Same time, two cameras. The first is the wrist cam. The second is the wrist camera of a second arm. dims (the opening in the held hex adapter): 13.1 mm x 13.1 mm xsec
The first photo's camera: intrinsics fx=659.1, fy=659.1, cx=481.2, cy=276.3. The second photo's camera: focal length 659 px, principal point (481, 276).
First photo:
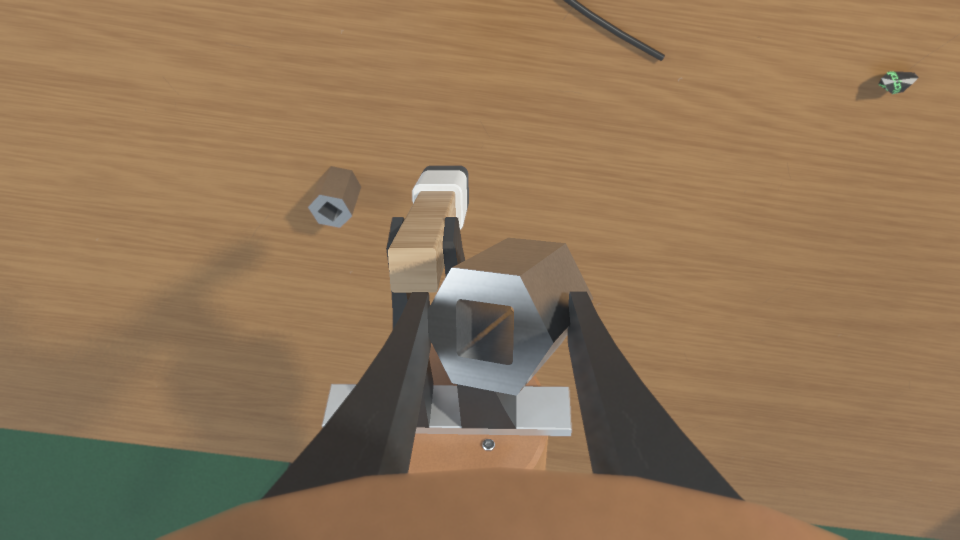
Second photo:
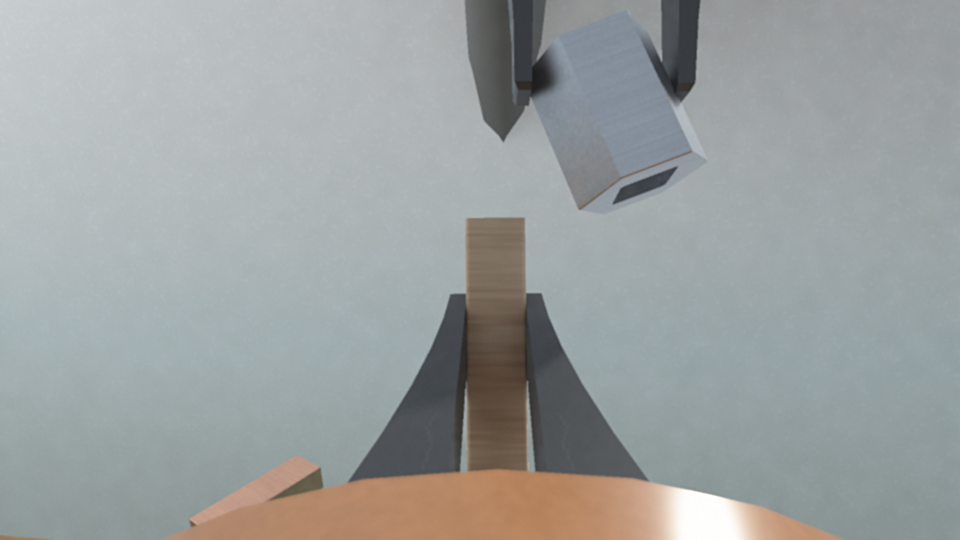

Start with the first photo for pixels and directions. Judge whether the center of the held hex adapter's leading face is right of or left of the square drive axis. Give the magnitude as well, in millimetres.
right, 32.3 mm
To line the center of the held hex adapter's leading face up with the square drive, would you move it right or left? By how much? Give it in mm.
left, 32.3 mm
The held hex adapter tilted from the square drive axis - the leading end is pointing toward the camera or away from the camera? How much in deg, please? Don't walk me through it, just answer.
away, 3 degrees
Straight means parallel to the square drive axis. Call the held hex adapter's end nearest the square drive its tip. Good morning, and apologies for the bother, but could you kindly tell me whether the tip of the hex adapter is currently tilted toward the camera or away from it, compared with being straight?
Away
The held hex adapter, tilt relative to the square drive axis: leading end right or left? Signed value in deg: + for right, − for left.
+21
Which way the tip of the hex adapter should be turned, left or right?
It should be turned to the left.
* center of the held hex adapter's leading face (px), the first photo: (535, 290)
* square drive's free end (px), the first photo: (412, 270)
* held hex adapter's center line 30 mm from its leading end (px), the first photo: (490, 327)
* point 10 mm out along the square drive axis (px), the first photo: (407, 284)
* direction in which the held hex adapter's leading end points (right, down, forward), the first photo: [0.39, -0.25, 0.89]
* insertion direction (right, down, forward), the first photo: [0.05, -0.37, 0.93]
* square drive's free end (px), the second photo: (495, 222)
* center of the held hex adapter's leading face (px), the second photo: (643, 186)
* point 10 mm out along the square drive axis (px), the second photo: (494, 177)
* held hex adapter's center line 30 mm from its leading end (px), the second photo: (590, 67)
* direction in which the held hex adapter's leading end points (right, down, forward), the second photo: [0.35, 0.92, -0.19]
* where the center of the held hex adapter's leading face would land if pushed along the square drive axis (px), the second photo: (644, 218)
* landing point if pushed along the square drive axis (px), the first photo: (534, 279)
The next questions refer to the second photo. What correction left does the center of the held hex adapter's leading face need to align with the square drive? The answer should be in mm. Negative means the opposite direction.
+32.4
